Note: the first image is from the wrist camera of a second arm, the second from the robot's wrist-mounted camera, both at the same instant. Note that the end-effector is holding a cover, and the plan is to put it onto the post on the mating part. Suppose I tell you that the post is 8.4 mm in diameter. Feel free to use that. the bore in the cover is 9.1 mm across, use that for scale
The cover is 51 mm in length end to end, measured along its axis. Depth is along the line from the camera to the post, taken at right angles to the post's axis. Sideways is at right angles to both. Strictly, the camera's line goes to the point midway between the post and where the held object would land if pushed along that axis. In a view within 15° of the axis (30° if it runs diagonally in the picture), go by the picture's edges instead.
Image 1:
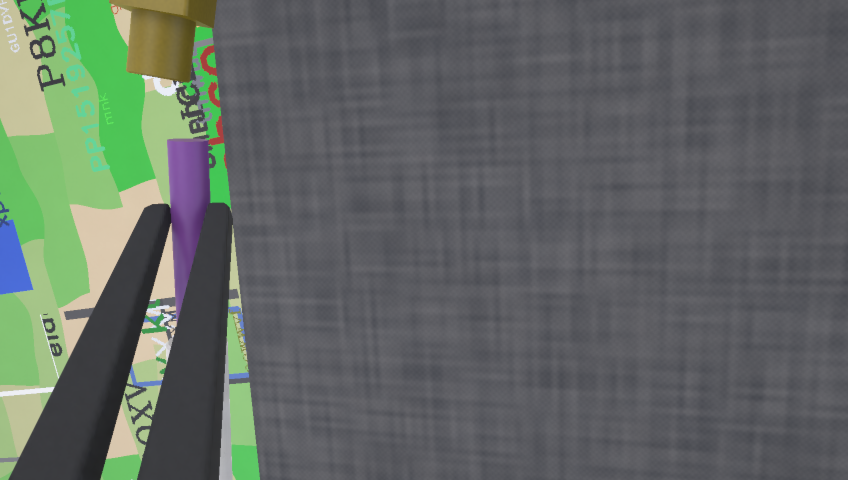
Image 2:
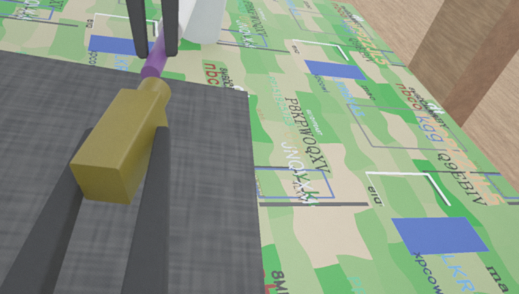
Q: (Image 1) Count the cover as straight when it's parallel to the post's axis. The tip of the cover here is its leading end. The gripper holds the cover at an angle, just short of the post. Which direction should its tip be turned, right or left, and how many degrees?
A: Right, 8 degrees
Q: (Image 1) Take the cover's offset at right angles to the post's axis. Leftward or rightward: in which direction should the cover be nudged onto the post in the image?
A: Rightward
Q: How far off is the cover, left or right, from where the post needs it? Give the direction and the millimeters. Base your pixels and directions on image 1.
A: 5.2 mm left
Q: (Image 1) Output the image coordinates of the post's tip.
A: [187, 140]
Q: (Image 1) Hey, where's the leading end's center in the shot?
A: [158, 77]
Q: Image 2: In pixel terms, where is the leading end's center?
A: [156, 89]
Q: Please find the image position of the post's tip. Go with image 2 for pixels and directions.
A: [150, 74]
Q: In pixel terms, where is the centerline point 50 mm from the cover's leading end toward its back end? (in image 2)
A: [102, 182]
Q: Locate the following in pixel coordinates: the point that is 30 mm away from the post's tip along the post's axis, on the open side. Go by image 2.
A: [131, 115]
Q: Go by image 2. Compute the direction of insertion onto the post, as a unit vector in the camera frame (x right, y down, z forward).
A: [0.02, -0.64, 0.77]
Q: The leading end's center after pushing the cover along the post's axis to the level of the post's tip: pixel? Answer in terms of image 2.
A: [162, 73]
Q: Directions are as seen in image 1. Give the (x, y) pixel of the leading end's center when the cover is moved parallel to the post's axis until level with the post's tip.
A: [161, 139]
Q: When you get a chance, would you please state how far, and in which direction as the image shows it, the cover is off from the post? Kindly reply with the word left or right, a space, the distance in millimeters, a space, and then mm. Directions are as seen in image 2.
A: right 4.5 mm
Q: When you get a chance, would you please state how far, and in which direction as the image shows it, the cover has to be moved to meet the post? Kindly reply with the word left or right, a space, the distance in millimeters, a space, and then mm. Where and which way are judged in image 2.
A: left 4.5 mm
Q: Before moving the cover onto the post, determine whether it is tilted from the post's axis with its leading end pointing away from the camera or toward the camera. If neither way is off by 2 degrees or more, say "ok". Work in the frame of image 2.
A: Toward
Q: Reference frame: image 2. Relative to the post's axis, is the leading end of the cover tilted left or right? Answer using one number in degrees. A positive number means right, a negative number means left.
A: 5
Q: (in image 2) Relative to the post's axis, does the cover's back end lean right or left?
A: Left
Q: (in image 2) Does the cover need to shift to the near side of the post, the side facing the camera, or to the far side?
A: far
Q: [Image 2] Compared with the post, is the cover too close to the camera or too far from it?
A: Too close
